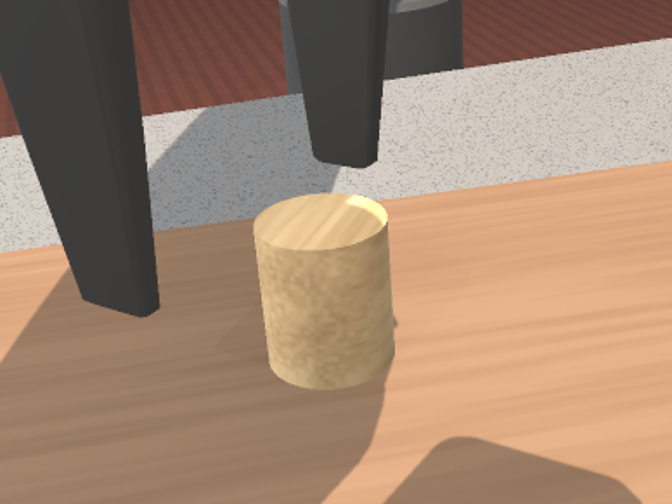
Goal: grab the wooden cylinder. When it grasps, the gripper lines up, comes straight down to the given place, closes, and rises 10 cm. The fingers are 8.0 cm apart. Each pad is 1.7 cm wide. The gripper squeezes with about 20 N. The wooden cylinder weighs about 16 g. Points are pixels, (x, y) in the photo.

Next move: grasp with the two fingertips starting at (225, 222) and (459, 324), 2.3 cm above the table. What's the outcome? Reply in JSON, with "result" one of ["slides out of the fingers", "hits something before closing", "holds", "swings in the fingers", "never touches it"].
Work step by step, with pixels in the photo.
Way in: clear.
The fingers overlap it by 1.3 cm from their tips.
Width at the pads: 3.0 cm
Once gripped, the pads press on it head-on.
Weight: about 16 g
Center of mass: (326, 289), 0.1 cm horizontally from the middle of where it's gripped
The pads can hold that.
Answer: {"result": "holds"}
